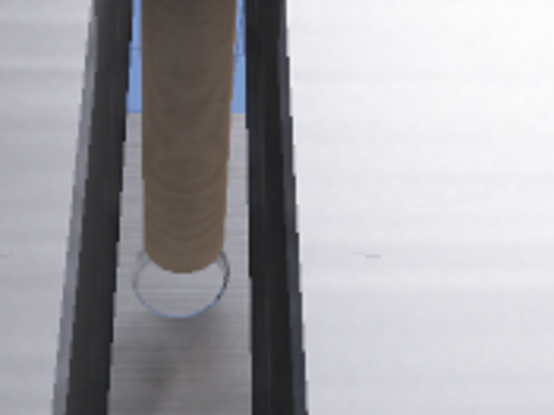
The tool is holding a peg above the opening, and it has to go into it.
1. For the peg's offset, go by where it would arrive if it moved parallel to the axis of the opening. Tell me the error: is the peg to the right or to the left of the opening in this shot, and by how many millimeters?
To the right, 0.7 millimeters
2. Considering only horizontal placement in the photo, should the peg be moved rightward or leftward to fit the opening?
It should be moved leftward.
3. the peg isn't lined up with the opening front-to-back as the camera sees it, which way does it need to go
back, away from the camera
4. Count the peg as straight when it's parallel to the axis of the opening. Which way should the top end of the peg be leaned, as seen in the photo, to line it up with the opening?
Left
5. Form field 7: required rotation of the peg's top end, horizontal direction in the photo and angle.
Left, 2.8°
